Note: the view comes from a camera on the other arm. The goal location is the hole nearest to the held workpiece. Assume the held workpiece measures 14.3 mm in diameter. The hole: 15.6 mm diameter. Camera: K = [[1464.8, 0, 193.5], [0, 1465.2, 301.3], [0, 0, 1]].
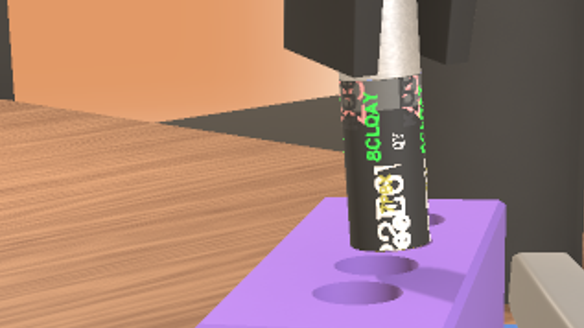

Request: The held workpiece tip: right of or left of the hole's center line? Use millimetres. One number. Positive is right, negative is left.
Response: 3

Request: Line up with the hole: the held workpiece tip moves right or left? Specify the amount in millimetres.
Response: 3 mm left

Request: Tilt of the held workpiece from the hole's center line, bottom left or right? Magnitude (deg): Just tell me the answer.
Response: 3.2° right

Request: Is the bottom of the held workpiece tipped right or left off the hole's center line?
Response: Right

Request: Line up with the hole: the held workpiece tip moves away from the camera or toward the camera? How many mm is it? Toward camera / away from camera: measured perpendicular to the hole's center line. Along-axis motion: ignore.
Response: 3 mm away

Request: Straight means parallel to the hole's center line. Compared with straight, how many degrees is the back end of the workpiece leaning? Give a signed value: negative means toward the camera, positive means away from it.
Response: +2.1°

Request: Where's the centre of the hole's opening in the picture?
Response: [376, 265]

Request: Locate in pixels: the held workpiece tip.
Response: [390, 244]

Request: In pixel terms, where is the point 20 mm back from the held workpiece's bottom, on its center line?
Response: [383, 134]

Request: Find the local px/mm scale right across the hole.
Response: 5.5

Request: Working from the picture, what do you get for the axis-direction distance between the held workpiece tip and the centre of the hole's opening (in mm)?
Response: 5

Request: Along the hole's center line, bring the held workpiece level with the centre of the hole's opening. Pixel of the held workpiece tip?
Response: [390, 269]

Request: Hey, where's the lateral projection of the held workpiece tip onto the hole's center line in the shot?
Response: [376, 240]
